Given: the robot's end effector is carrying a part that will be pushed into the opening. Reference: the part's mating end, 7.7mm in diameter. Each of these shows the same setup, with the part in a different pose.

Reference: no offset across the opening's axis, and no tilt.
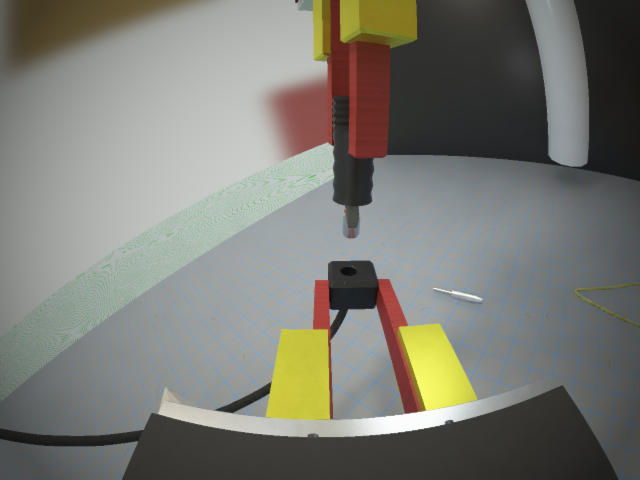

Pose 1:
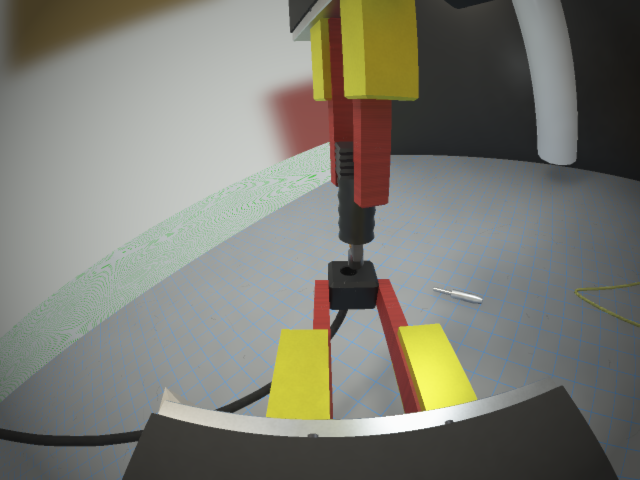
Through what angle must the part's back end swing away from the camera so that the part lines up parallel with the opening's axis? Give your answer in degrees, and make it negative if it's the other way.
1
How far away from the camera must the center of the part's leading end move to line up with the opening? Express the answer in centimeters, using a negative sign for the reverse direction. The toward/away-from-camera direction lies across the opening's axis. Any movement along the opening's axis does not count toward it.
-0.40
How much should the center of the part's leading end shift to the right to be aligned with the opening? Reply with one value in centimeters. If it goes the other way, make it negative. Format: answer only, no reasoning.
-0.32
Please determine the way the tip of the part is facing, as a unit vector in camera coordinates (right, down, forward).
[0.05, 0.87, 0.49]

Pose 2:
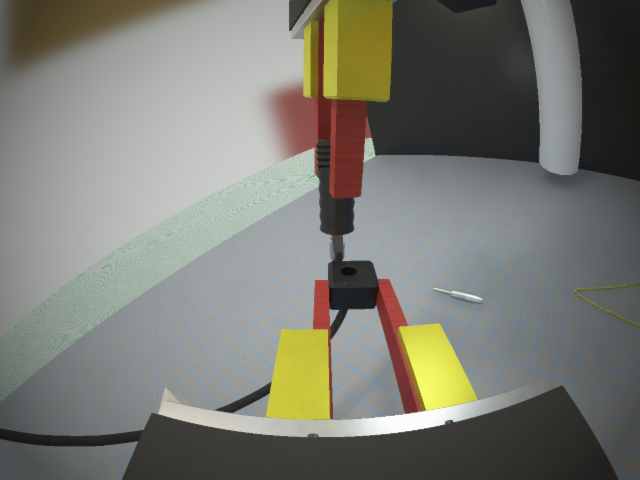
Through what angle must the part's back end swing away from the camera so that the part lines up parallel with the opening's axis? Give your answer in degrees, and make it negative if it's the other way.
-3
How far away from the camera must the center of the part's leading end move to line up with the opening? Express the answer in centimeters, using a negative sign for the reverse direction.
-0.91
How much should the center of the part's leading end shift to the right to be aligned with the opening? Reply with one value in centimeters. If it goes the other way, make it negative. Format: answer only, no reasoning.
0.61
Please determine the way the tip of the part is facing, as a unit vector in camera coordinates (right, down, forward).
[0.03, 0.90, 0.44]
